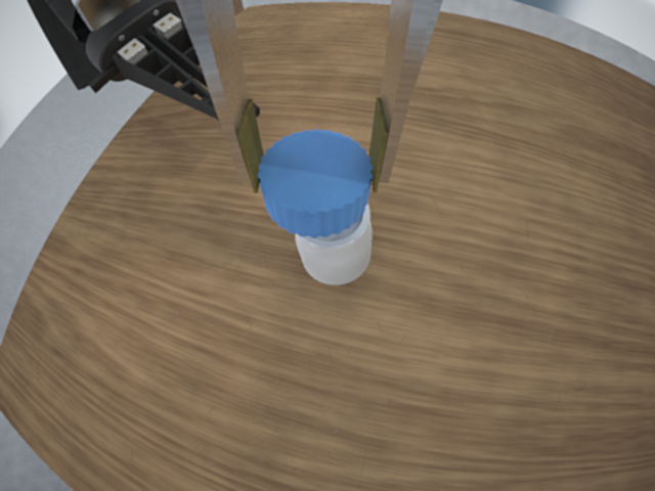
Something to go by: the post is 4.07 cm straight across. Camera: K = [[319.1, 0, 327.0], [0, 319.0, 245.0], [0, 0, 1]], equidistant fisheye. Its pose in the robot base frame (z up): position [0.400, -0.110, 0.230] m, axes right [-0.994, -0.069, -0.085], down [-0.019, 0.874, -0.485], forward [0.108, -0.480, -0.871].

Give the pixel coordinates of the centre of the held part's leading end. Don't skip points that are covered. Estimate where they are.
[316, 193]
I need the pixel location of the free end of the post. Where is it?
[330, 213]
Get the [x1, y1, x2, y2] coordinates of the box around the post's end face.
[293, 184, 368, 246]
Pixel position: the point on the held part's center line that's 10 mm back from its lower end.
[315, 178]
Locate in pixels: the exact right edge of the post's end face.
[367, 207]
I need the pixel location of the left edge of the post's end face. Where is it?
[293, 219]
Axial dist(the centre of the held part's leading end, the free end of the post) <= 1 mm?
No
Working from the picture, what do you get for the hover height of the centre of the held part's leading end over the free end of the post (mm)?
24.1 mm
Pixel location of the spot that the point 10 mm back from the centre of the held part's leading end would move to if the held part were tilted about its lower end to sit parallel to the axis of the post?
[313, 178]
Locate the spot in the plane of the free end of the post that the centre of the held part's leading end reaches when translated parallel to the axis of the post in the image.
[321, 222]
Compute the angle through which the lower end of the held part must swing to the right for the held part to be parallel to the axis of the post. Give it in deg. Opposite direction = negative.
+4.9
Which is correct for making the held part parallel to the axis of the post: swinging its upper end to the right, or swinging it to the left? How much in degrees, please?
Left, 4.9°
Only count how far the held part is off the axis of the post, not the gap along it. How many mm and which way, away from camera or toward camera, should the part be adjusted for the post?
4.8 mm away from the camera.
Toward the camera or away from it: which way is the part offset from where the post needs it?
Toward
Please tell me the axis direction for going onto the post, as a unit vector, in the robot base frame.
[0.00, 0.00, -1.00]
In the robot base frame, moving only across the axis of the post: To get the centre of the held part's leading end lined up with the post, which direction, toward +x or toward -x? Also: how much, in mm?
-x, 4.3 mm
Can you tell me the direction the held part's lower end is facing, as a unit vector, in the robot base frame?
[0.08, 0.01, -1.00]
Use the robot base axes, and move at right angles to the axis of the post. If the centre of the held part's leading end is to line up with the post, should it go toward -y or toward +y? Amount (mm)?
-y, 5.8 mm
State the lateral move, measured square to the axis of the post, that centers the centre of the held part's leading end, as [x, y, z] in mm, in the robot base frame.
[-4.3, -5.8, 0.0]
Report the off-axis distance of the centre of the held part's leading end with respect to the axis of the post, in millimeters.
7.2 mm
